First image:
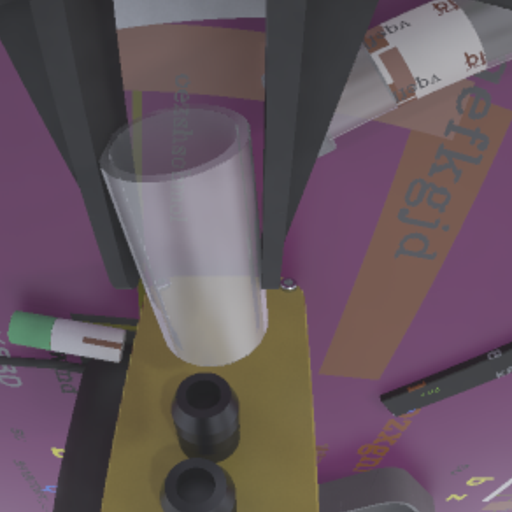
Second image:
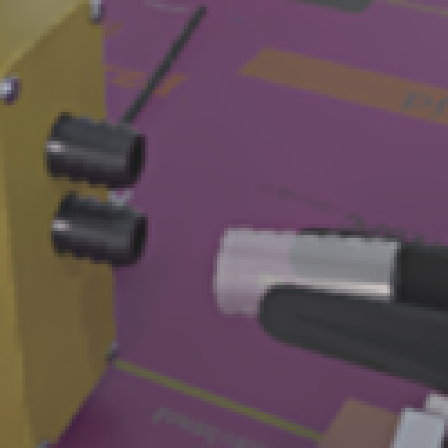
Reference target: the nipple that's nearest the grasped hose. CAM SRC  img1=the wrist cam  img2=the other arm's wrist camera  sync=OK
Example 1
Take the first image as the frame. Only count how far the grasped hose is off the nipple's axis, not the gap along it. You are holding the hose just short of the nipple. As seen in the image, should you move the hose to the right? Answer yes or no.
No

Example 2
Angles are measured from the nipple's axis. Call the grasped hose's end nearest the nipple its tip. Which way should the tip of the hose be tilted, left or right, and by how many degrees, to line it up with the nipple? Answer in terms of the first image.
Left, 6 degrees

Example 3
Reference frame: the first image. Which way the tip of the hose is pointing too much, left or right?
It points too much to the right.

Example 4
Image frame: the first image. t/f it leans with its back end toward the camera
true

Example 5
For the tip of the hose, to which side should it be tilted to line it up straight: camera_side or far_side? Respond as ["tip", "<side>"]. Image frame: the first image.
["tip", "camera_side"]

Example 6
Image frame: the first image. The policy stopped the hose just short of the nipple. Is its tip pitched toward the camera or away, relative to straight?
Its tip is pitched away from the camera.

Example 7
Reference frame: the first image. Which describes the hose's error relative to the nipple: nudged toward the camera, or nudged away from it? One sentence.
It's nudged toward the camera.

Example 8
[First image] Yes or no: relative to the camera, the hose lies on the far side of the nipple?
No
